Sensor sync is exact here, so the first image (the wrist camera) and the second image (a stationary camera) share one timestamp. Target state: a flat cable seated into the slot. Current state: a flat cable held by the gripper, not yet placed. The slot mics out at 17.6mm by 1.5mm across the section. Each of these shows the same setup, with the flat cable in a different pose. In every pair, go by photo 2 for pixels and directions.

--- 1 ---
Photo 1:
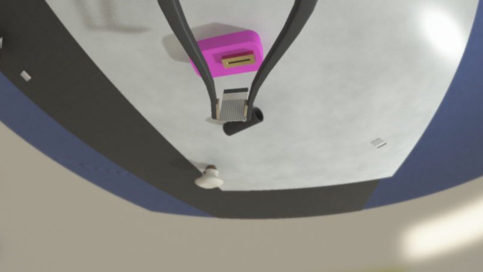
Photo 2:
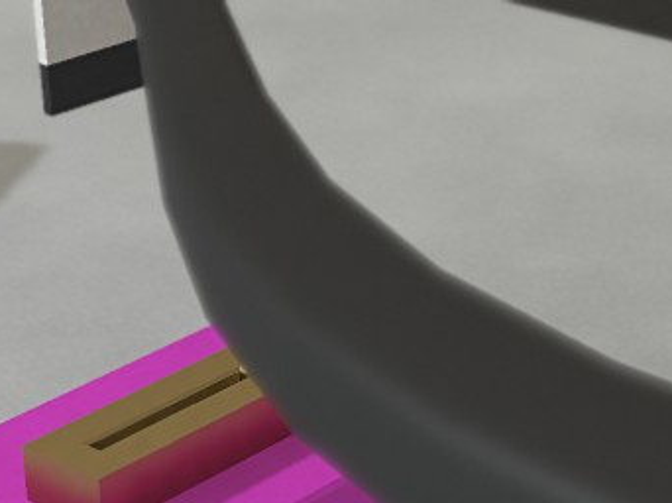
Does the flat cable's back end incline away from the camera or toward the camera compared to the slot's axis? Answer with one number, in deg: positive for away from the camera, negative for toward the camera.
0
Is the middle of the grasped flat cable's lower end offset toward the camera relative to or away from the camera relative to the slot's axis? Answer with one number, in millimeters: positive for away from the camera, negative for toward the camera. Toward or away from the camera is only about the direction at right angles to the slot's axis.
+2
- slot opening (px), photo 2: (172, 406)
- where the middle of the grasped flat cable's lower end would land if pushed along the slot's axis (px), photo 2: (158, 399)
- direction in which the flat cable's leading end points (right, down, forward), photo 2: [-0.01, 0.86, 0.52]

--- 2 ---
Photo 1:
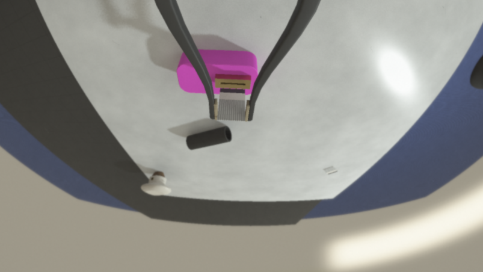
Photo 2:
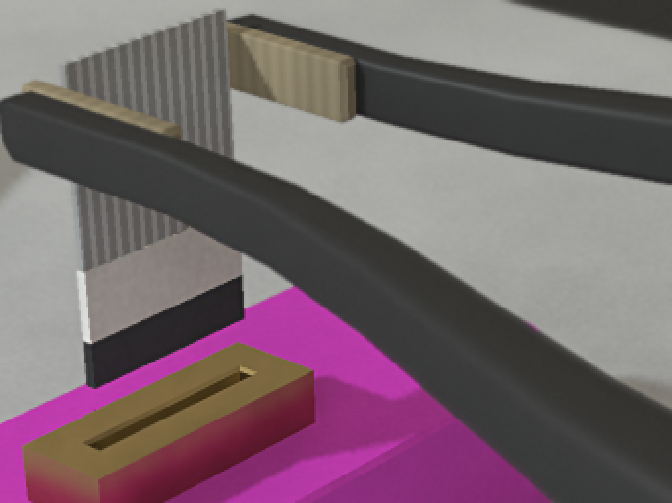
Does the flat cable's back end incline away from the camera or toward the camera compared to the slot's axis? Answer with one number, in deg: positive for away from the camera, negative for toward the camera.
0
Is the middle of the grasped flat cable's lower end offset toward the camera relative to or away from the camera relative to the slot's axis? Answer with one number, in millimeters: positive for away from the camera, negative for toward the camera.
0
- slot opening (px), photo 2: (172, 406)
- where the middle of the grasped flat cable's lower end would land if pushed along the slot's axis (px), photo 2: (172, 406)
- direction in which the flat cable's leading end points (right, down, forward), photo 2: [-0.01, 0.86, 0.52]

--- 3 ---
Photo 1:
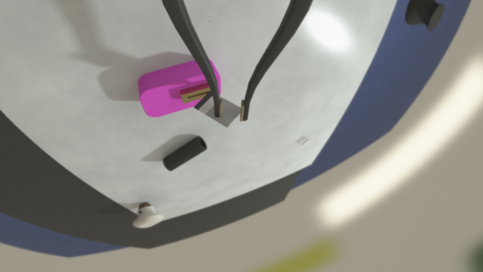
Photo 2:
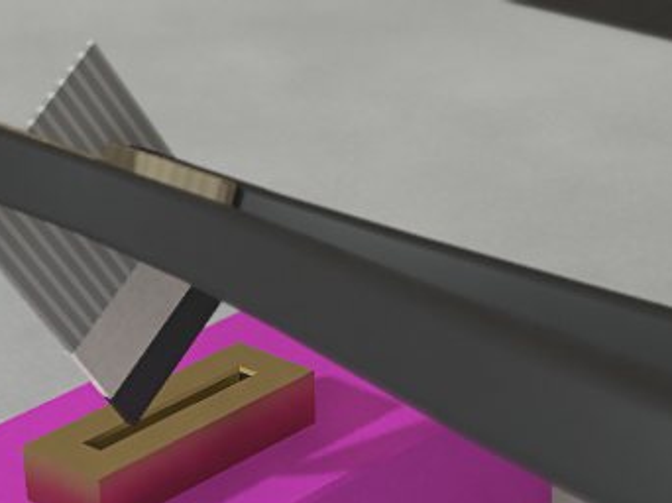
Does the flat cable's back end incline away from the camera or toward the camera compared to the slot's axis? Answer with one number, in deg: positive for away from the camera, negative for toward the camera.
-24
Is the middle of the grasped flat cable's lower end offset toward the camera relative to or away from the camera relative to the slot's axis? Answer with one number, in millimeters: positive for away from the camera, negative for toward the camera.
-2
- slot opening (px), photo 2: (172, 406)
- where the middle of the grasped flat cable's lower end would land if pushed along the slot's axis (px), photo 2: (193, 416)
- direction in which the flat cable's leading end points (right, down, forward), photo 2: [0.34, 0.50, 0.80]

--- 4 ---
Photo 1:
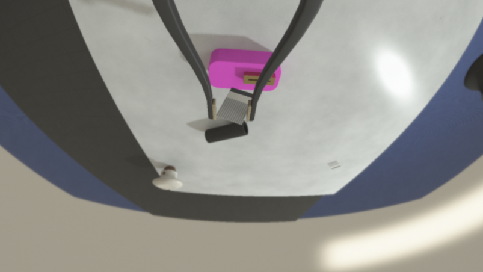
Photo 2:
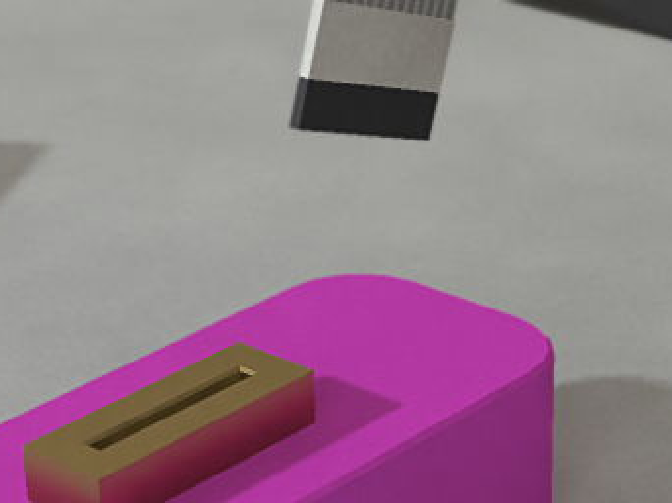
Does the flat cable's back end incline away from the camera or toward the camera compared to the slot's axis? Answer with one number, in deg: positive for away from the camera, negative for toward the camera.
+14
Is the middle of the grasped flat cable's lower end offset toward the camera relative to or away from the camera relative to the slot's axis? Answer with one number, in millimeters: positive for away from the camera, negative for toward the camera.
+3
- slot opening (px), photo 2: (172, 406)
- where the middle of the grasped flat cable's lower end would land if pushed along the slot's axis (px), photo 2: (367, 382)
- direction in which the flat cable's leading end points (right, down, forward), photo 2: [-0.22, 0.94, 0.26]
